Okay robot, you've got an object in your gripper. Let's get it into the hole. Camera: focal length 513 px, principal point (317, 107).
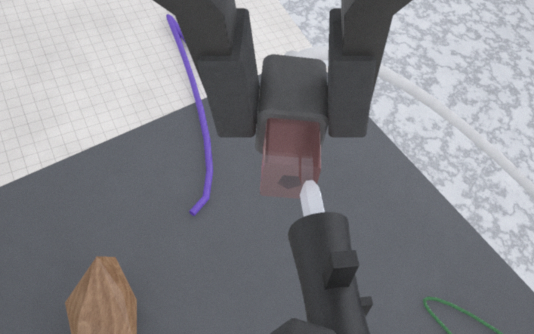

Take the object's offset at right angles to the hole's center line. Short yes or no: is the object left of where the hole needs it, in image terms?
No
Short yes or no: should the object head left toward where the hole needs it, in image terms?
Yes
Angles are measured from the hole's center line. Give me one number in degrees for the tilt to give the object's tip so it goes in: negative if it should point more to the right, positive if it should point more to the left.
-9°
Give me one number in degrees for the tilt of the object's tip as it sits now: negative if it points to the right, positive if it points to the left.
+9°
